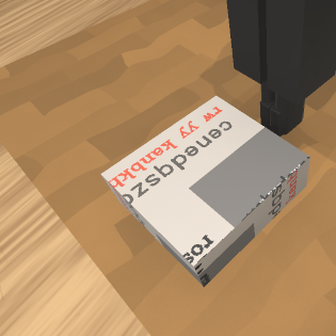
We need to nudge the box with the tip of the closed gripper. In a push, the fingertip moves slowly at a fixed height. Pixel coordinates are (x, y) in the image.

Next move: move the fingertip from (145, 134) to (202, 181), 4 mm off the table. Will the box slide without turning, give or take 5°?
Yes
